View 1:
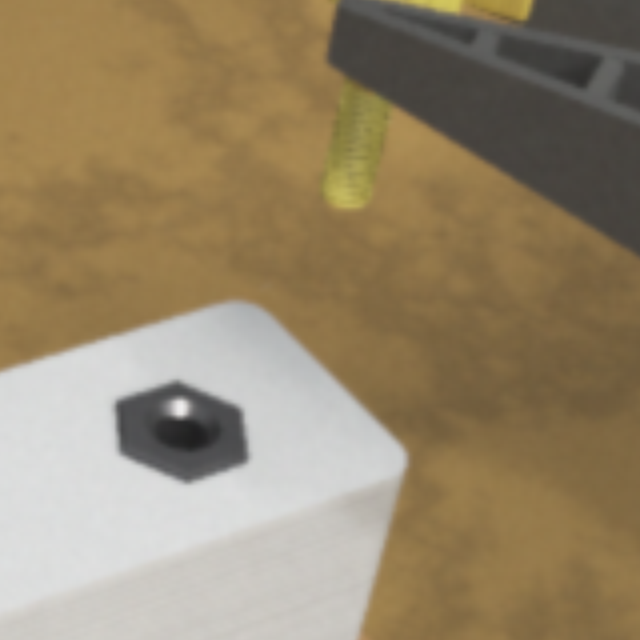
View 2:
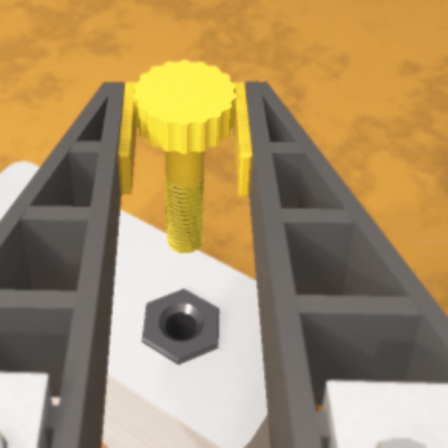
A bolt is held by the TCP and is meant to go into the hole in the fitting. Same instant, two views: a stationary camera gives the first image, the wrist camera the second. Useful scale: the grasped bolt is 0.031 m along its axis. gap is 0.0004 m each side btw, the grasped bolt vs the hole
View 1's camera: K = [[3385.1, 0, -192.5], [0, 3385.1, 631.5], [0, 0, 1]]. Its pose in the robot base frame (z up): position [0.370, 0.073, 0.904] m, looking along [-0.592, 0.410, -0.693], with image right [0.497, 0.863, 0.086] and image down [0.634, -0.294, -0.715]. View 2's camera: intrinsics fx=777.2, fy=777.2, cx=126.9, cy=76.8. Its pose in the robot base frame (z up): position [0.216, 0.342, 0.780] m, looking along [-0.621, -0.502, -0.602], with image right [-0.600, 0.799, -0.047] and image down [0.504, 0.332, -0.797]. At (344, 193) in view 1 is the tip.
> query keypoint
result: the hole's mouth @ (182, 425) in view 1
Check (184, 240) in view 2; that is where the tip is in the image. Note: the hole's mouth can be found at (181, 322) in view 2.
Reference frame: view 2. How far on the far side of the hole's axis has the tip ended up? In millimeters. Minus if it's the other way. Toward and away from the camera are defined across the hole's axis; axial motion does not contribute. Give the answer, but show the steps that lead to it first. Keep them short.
View 2: tip at (184, 240), hole at (181, 322)
View 1: tip at (344, 193), hole at (182, 425)
Let g be the gap along the axis, d the offset away from view 2's camera, and s the offset to the right in view 2
s ≈ 0.8 mm
In view 2 it looks 12.8 mm out along the axis: 0.58 g + 0.81 d = 12.8
In view 1 it looks 12.2 mm across the axis (right is positive): -0.97 d + 0.24 s = 12.2
Solving: g = 39.4 mm, d = -12.4 mm
=> -12.4
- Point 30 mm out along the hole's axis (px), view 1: (225, 227)
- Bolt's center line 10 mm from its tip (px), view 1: (362, 120)
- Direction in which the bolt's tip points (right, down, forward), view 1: [-0.09, 0.72, 0.69]
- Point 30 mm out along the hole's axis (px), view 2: (180, 223)
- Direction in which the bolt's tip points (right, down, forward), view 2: [0.05, 0.80, 0.60]
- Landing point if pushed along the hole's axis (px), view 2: (185, 376)
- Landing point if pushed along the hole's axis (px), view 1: (280, 457)
